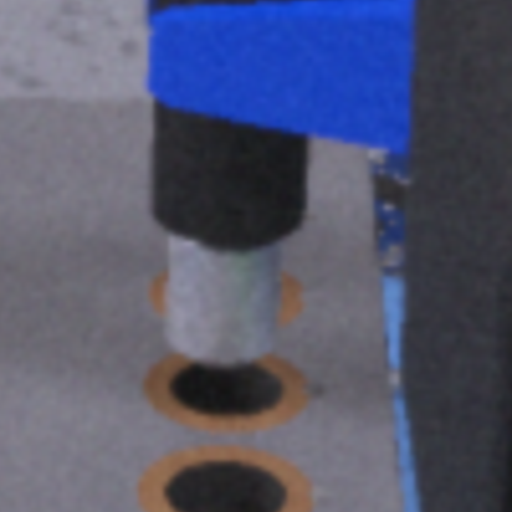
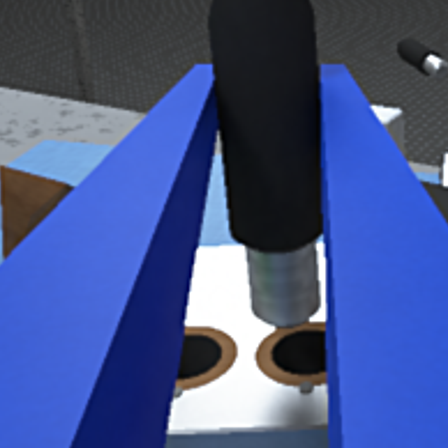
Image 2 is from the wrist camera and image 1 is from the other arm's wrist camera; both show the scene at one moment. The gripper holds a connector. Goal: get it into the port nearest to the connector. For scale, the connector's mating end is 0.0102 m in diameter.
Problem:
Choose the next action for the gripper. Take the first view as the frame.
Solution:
Move the connector 1 mm right and 3 mm away from the camera. Then push it straight in.
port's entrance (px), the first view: [226, 388]
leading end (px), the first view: [221, 348]
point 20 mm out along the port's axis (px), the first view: [236, 195]
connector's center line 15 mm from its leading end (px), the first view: [228, 200]
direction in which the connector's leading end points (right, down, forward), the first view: [-0.02, 0.89, 0.46]
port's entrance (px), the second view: [308, 351]
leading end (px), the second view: [286, 314]
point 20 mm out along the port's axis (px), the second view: [298, 225]
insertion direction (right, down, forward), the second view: [0.07, 0.96, 0.28]
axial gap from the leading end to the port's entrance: 6 mm
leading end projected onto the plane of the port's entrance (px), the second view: [289, 349]
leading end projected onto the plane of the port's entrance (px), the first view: [219, 403]
